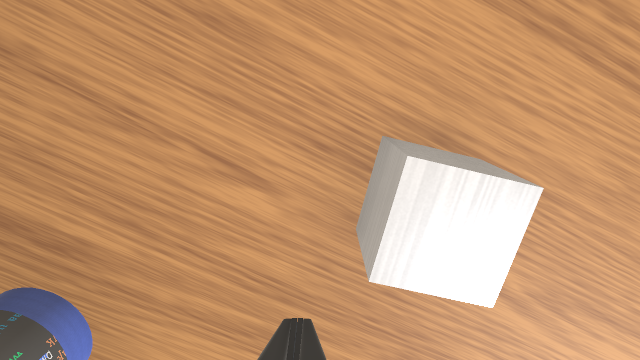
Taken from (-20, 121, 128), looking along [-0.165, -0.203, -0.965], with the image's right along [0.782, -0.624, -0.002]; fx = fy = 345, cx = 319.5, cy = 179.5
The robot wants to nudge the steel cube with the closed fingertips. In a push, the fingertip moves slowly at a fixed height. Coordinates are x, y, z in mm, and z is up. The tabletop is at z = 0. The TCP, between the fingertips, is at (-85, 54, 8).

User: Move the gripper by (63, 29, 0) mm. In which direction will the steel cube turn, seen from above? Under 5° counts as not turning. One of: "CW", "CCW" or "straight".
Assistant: CW
